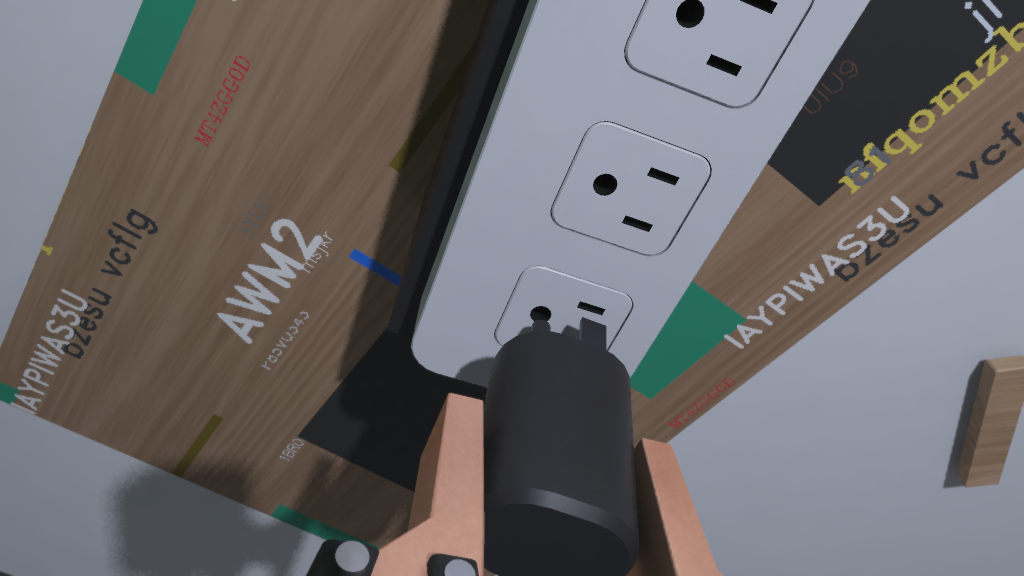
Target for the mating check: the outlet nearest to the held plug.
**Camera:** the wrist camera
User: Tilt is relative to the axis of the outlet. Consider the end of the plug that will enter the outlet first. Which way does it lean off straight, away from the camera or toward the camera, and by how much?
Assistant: Away from the camera, 2°
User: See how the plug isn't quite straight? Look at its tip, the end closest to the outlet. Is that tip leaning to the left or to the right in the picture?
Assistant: Right
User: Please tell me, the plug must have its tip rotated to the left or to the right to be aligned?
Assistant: To the left.
